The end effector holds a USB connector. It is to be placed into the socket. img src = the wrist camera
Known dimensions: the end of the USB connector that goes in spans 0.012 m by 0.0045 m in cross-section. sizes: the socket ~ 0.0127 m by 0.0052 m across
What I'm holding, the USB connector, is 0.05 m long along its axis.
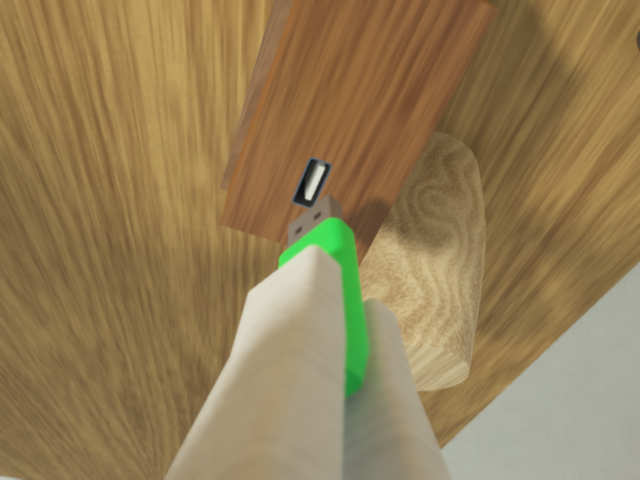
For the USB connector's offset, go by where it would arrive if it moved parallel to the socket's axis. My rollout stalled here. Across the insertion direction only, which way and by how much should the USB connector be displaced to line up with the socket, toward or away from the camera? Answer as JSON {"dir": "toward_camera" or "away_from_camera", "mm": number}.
{"dir": "away_from_camera", "mm": 1.4}
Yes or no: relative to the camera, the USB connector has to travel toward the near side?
No
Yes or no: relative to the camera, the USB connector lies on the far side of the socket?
No
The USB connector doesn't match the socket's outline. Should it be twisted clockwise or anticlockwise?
anticlockwise
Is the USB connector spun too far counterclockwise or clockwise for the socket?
Clockwise
